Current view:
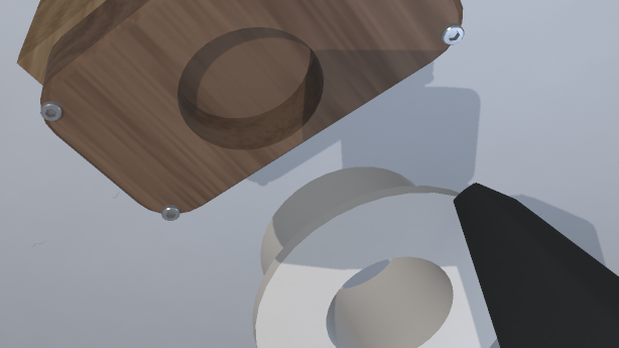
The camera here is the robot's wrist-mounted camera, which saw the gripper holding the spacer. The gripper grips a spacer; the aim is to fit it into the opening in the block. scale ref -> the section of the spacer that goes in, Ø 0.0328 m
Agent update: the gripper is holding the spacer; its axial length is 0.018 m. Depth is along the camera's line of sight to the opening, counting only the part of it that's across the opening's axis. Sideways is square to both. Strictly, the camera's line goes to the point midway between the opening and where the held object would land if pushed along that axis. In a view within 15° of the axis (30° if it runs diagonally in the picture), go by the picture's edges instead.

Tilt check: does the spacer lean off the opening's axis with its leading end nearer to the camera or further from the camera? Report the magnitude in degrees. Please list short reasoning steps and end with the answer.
If it were straight, the spacer would be seen about 50° from end-on
It's seen about 43° from end-on
Its tail end leans 50 - 43 = 7° nearer to the camera, so its leading end points further from the camera
So: 7 deg further

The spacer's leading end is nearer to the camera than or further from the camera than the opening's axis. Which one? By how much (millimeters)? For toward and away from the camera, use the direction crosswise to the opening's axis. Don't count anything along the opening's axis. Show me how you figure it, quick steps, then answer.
Leading end at (346, 243), opening at (250, 92)
Gap along the axis ≈ 42.4 mm
Pushed straight in, it lands at (297, 111)
Its miss has a component of 32.7 px further from the camera
Scale that way ≈ 3.42 px/mm
Offset = 32.7 / 3.42 = 9.6 mm
So: 9.6 mm further

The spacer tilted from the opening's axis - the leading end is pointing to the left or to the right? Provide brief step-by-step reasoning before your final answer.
Leading end at (346, 243)
10 mm back along its center line: (369, 278)
If it were straight, that would be at (362, 286)
The difference has a component of 8.6 px to the right
At about 5.95 px/mm, that's 8.6 / 5.95 = 1.4 mm
Its tail end leans asin(1.4 / 10) = 8° that way, so its leading end points to the left
So: left

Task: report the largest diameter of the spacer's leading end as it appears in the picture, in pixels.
178

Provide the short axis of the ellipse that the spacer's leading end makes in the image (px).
135

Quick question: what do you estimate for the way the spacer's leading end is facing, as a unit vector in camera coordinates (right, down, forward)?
[-0.13, -0.42, 0.90]

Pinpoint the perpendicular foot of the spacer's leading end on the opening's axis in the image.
(287, 223)
